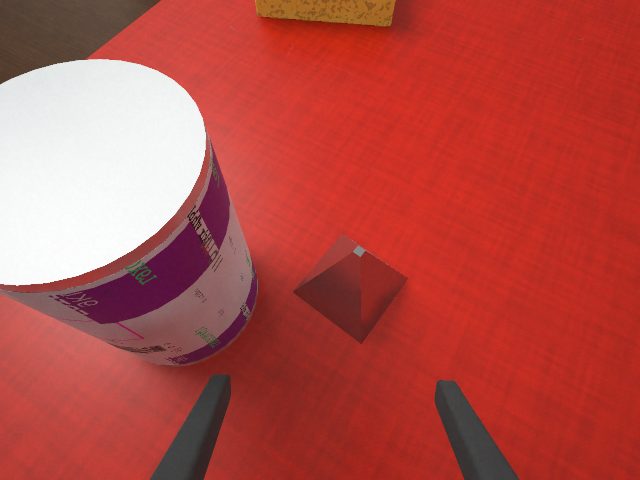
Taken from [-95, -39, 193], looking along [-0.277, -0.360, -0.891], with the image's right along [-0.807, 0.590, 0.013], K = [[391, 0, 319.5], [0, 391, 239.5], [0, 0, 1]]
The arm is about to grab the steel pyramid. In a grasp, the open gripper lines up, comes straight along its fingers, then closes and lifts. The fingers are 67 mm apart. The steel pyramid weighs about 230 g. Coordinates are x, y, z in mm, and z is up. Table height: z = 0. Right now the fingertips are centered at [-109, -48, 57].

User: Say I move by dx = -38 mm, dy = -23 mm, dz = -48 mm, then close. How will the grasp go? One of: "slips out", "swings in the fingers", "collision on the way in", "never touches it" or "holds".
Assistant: slips out

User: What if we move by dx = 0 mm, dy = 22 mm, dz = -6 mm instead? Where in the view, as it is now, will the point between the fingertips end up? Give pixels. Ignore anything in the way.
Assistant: [373, 448]
